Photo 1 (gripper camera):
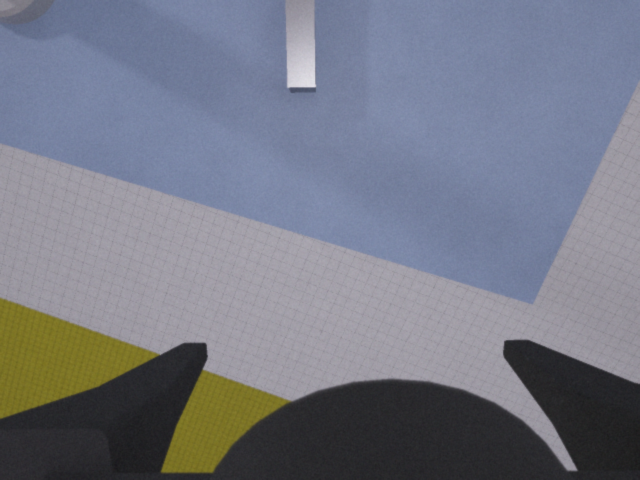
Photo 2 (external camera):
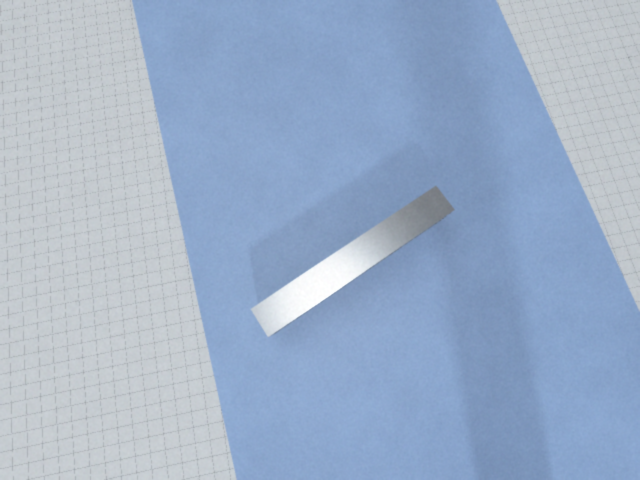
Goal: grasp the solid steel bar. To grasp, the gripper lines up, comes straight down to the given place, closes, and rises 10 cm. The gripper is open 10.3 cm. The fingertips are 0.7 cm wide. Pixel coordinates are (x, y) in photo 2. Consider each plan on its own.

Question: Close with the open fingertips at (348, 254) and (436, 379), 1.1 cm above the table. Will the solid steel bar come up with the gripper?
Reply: No

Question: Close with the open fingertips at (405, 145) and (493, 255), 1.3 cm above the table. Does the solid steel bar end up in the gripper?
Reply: No

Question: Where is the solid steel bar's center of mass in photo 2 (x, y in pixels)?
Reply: (353, 261)

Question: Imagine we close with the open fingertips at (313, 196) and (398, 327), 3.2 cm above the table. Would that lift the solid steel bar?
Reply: No.

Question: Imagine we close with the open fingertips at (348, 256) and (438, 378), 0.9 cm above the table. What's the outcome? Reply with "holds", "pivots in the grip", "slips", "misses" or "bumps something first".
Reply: bumps something first
